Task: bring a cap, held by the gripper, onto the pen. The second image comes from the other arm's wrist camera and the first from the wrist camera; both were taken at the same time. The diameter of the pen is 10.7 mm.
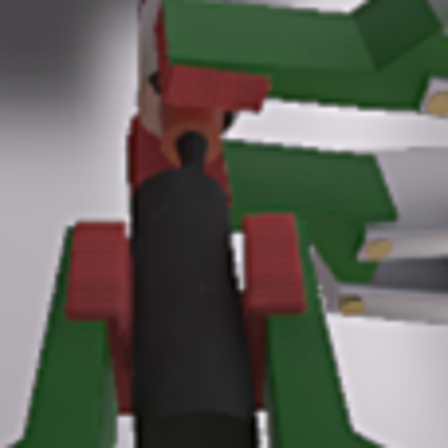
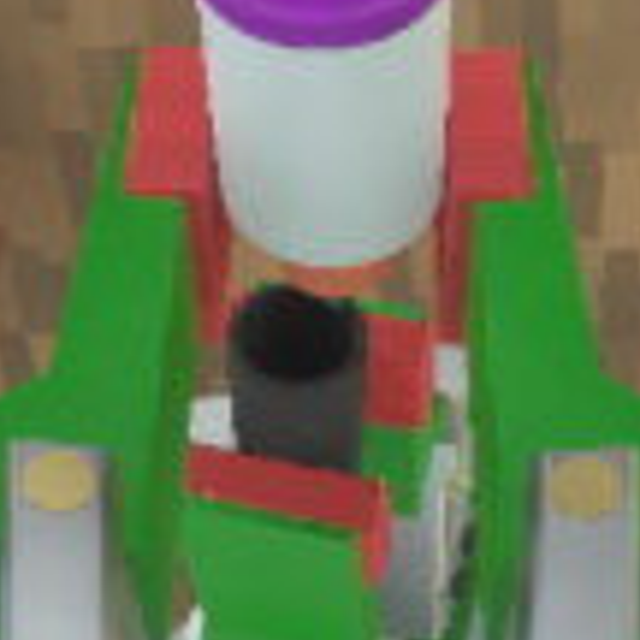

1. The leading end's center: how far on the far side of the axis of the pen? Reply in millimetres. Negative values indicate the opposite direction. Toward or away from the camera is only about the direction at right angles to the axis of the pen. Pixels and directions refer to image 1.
-4.7

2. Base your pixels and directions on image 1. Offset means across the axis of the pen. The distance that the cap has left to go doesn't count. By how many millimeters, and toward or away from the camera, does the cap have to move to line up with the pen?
4.7 mm away from the camera.

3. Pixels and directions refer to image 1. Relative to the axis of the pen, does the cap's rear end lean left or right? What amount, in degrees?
right, 1 degree
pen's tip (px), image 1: (193, 171)
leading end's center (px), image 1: (179, 204)
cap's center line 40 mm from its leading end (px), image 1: (196, 433)
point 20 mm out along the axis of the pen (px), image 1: (198, 264)
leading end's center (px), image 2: (298, 333)
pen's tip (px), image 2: (337, 292)
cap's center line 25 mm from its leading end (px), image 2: (298, 449)
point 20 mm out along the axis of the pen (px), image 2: (342, 398)
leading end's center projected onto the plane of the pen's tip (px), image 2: (292, 262)
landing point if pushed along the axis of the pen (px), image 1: (177, 147)
